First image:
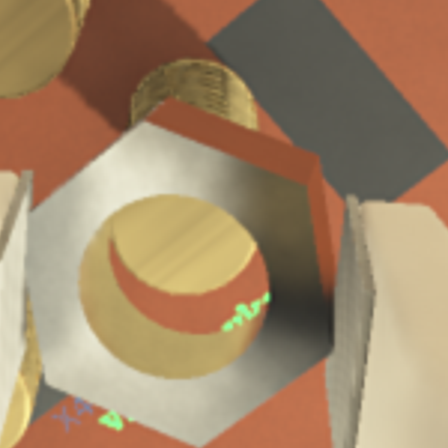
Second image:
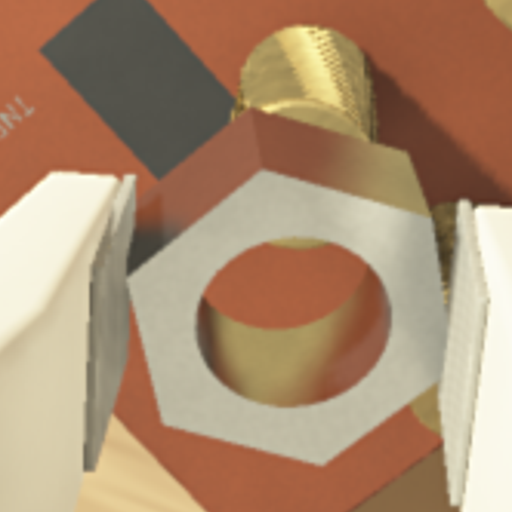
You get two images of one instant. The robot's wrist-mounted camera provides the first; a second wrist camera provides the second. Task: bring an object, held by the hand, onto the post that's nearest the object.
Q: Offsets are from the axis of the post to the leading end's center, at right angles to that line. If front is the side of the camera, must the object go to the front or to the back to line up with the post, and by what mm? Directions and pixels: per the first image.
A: To the back, 3.1 mm.
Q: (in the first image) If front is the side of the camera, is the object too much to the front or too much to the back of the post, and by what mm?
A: Too much to the front, 3.1 mm.
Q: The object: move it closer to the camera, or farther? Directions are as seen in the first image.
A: Farther
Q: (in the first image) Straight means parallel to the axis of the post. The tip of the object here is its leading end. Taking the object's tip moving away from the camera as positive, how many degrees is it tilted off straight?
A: 8°
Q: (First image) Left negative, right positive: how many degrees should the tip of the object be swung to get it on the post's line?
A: -7°
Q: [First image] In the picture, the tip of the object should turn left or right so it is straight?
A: left
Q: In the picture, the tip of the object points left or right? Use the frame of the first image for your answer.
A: right
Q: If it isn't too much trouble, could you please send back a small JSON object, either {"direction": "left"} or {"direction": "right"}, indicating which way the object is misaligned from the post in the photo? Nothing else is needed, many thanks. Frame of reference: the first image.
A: {"direction": "right"}
